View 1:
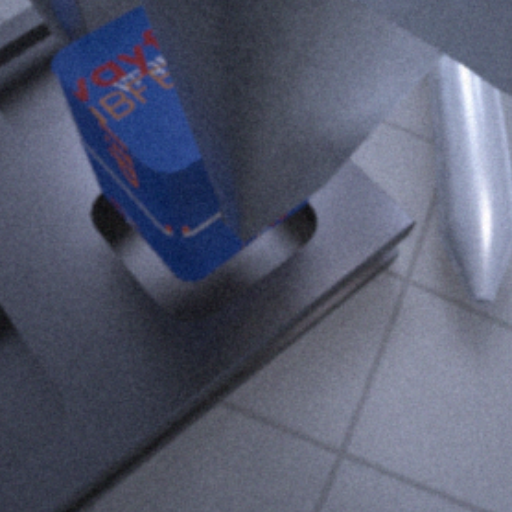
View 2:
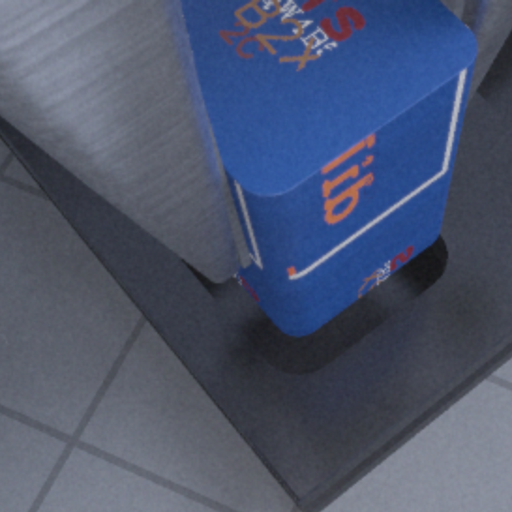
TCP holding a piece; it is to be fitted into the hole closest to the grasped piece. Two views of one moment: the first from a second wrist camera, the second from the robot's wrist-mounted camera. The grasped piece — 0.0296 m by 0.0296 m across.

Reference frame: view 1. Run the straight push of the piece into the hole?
Yes. It's lined up and straight, so slide it straight in.
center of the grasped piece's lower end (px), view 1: (203, 185)
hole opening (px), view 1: (201, 213)
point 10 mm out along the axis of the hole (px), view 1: (198, 185)
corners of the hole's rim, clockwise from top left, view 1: (78, 207), (217, 115), (332, 225), (184, 336)
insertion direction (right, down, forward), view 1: [0.00, 0.25, 0.97]
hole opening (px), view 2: (311, 246)
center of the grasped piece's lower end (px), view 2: (311, 218)
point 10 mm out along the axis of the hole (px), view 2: (306, 209)
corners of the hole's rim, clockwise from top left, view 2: (158, 233), (328, 117), (465, 260), (292, 391)
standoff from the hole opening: 9.0 mm
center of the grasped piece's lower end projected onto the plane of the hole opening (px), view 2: (315, 250)
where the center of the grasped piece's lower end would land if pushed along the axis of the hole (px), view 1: (206, 210)
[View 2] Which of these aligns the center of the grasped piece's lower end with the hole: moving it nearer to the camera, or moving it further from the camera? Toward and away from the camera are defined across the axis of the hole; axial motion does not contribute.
further
